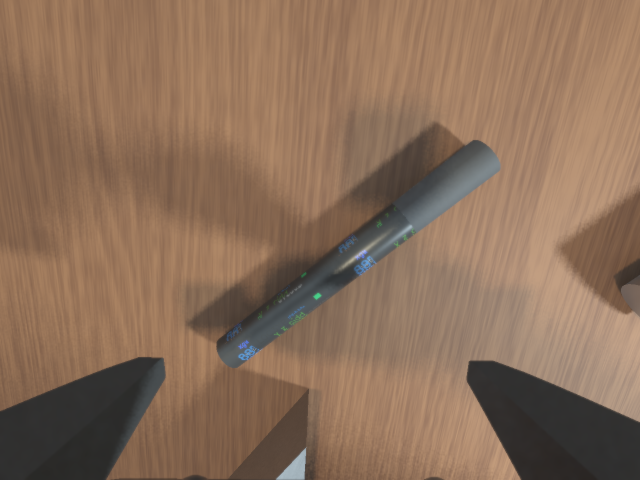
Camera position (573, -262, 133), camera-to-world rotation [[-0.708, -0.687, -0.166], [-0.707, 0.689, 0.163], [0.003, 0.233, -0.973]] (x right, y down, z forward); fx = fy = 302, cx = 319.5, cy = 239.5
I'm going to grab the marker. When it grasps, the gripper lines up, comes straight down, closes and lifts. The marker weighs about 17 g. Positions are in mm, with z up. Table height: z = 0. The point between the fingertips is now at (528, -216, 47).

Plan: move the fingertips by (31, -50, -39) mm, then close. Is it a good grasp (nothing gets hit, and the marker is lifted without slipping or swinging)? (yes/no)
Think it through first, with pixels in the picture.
Open fingertips: (227, 182) and (469, 185)
Their height above the table: 8 mm
Way in: a finger hits the marker at (479, 179).
Answer: no

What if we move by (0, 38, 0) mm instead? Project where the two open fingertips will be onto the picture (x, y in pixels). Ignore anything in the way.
(96, 434) and (382, 436)

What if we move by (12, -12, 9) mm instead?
(141, 337) and (490, 340)

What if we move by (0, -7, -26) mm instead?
(207, 315) and (449, 317)
